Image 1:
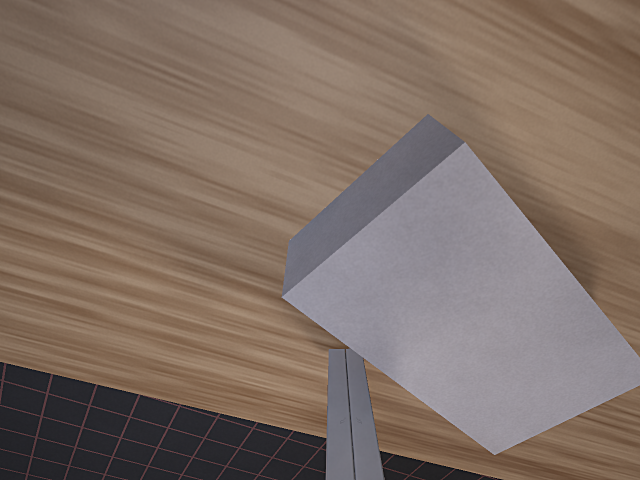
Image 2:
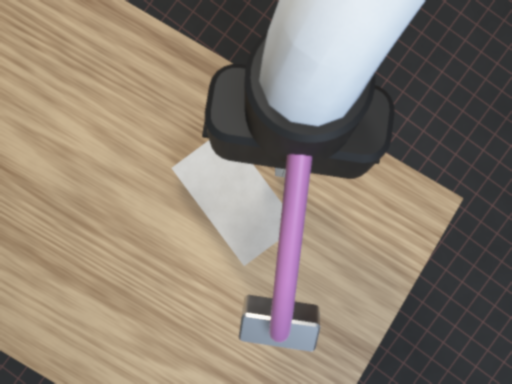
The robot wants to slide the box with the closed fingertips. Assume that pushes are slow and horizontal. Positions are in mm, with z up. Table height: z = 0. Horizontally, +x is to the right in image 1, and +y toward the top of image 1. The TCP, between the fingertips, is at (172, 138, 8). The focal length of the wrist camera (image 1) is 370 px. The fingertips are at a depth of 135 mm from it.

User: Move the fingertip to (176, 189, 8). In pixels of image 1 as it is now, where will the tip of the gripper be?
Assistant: (364, 240)

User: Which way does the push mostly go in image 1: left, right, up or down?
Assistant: up

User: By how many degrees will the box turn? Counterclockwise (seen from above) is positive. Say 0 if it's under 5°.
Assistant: -27
